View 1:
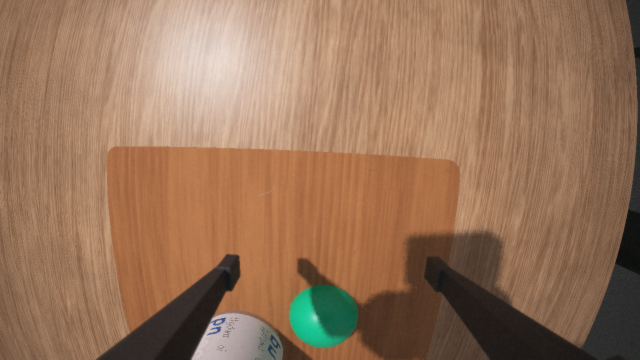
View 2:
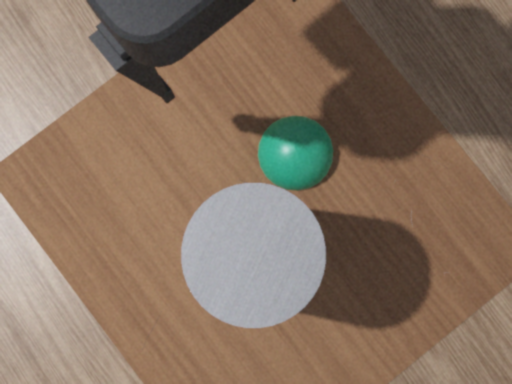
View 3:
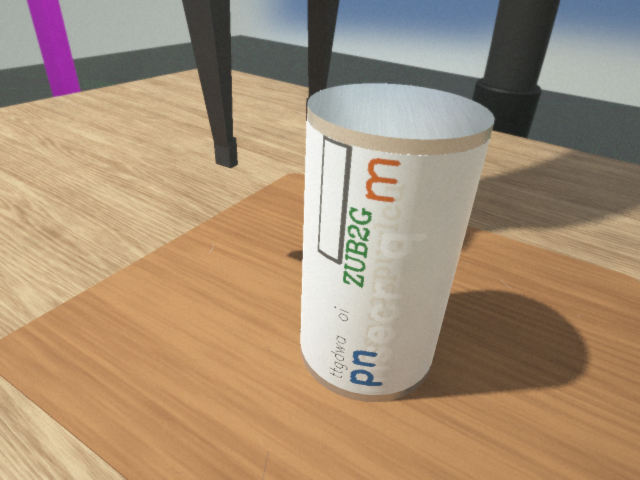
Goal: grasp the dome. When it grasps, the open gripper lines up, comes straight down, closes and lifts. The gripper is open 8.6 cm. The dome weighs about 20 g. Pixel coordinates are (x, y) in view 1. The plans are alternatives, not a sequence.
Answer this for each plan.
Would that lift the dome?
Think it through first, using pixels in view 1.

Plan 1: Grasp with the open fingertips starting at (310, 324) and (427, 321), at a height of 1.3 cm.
Way in: a finger hits the dome at (309, 332).
Answer: No.

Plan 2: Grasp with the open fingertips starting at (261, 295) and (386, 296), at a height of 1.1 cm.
Way in: clear.
The fingers overlap it by 0.8 cm from their tips.
They meet a corner or a slope.
That's too steep for friction to hold.
Answer: No.
